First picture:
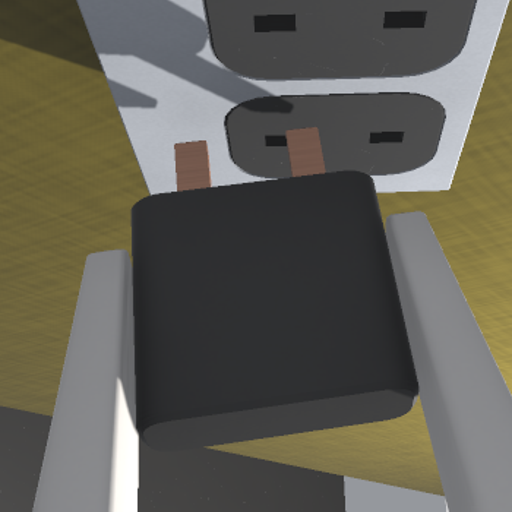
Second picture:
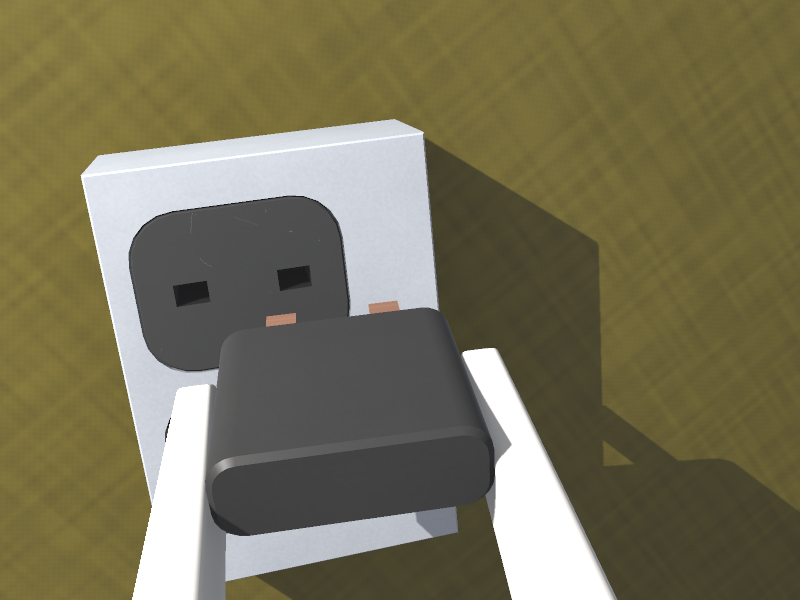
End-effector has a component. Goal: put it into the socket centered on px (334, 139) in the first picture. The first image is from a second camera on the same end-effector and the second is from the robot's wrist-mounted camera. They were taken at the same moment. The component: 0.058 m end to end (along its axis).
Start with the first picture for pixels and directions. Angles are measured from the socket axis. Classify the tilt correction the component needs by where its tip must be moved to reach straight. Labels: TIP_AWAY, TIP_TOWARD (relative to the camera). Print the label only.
TIP_TOWARD
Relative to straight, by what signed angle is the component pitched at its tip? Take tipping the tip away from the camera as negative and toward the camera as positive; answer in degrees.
-9°
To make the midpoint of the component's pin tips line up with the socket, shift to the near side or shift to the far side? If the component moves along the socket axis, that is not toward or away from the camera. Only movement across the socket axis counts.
Far side
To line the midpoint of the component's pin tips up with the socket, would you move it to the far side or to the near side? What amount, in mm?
Far side, 8.4 mm
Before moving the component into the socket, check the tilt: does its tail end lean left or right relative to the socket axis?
Right
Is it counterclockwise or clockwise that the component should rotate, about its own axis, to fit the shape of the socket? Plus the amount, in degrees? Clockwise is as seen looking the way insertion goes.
0 degrees
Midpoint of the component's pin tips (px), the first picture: (246, 139)
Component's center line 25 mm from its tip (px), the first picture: (259, 247)
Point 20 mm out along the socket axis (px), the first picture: (339, 226)
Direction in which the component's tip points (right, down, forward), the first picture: [-0.14, -0.80, 0.58]
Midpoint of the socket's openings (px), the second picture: (243, 285)
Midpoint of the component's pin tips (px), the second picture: (333, 315)
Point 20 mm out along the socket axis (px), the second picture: (248, 314)
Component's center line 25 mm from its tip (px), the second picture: (340, 376)
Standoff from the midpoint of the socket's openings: 4.1 mm
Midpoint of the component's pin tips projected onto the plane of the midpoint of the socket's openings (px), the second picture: (330, 309)
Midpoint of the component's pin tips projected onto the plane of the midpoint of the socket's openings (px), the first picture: (246, 121)
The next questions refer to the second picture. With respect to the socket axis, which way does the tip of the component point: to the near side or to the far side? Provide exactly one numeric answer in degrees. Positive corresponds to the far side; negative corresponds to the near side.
-8
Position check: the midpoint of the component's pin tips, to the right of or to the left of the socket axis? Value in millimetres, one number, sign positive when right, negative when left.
16.3
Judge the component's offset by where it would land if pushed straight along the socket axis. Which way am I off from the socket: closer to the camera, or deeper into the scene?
Deeper into the scene.
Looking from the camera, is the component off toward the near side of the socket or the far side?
Far side
